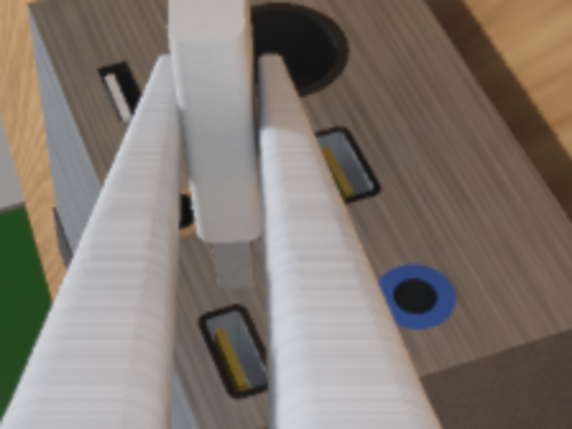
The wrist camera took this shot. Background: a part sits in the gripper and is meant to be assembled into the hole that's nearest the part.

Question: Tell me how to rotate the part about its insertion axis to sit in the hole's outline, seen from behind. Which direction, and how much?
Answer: Counterclockwise, 20 degrees
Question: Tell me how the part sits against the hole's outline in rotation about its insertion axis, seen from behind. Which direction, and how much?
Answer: Clockwise, 20 degrees
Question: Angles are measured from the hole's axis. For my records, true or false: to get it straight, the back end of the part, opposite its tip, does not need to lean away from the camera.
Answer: False
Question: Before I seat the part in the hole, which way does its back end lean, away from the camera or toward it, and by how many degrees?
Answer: Toward the camera, by 5 degrees.
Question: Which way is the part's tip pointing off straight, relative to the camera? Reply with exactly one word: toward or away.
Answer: away
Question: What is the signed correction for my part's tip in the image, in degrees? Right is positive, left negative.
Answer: -3°
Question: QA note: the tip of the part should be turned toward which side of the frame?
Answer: Left
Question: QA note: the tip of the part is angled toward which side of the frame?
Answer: Right
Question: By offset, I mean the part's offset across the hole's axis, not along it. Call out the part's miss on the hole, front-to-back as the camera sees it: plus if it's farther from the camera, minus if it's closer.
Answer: +1.1 mm
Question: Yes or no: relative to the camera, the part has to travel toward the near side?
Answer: Yes
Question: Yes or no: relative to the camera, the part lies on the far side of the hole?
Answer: Yes
